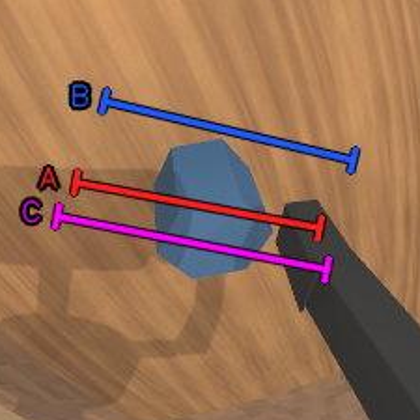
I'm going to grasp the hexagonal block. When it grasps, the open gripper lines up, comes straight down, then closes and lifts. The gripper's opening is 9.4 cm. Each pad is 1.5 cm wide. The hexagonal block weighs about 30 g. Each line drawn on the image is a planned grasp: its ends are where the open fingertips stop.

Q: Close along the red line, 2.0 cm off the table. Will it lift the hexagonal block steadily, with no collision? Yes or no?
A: Yes
